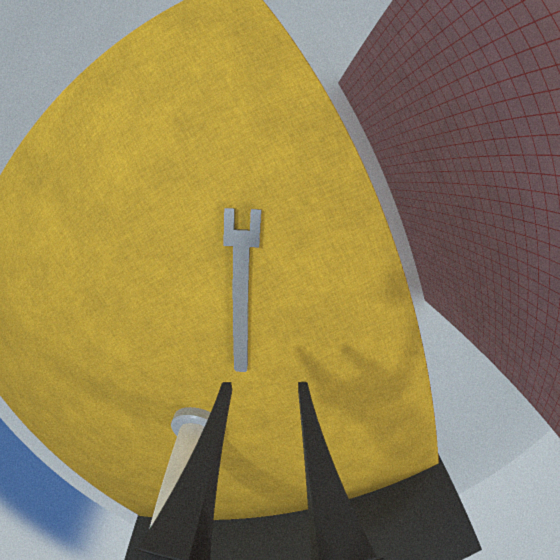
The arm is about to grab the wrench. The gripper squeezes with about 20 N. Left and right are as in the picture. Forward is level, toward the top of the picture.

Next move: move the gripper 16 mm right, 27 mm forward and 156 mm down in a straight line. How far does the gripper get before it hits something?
About 150 mm
